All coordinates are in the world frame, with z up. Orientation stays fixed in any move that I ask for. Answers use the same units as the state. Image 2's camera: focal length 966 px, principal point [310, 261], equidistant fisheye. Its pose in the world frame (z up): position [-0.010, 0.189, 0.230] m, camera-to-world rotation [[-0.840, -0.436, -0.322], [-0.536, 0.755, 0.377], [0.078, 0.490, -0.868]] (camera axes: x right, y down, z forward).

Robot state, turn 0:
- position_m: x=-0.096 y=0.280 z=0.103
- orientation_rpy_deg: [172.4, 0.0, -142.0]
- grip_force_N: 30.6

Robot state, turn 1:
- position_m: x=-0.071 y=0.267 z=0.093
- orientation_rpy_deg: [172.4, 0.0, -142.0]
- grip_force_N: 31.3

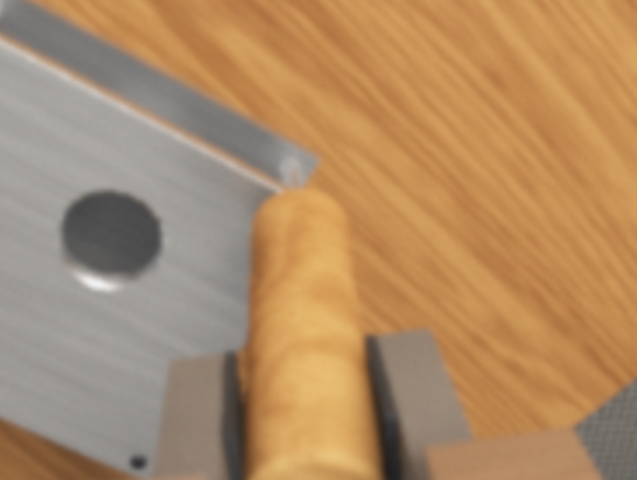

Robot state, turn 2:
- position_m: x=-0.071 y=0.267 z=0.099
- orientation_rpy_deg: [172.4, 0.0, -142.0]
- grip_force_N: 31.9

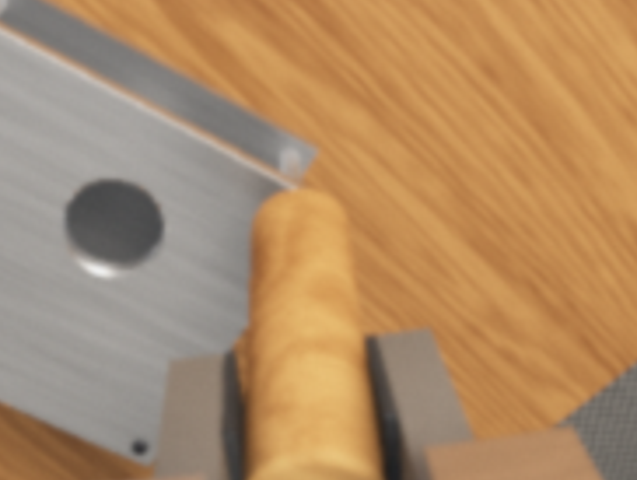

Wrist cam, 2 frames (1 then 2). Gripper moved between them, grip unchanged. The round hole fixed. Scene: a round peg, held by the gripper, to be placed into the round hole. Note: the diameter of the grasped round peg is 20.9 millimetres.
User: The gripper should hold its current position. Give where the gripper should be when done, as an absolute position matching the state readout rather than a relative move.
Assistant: x=-0.071 y=0.267 z=0.099
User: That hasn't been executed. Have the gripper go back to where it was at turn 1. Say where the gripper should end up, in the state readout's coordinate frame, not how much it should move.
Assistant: x=-0.071 y=0.267 z=0.093
